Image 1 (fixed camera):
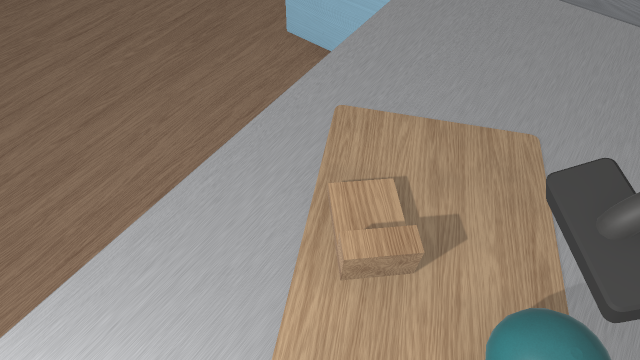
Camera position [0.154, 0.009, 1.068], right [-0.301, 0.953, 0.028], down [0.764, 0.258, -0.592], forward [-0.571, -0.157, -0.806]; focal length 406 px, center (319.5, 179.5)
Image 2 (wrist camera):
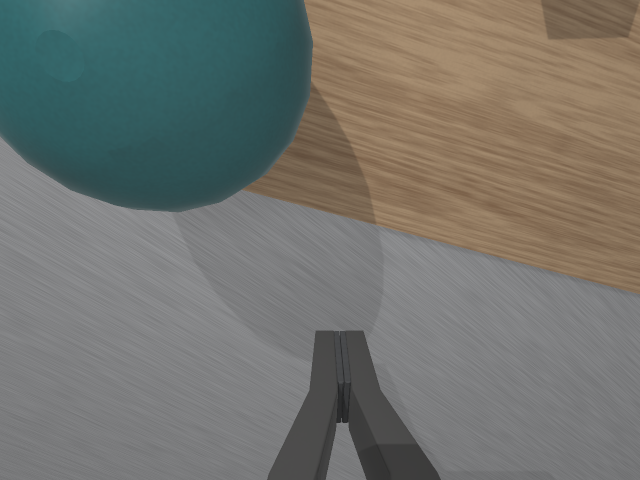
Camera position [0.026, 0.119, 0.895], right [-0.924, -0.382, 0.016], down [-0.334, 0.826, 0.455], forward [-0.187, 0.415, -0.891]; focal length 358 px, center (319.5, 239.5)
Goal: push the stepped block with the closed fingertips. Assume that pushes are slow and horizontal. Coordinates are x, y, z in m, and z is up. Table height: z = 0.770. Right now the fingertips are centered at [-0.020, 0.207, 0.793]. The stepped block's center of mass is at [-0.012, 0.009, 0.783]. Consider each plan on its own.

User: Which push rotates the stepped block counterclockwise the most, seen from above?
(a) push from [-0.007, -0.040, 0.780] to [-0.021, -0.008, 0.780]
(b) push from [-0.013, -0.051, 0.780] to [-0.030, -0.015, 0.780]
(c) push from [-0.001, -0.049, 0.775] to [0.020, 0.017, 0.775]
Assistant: (c)

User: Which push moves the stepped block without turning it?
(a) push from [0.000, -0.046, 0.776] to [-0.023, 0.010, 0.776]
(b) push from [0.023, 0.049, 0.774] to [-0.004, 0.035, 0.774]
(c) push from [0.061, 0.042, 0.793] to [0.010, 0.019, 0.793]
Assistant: (c)
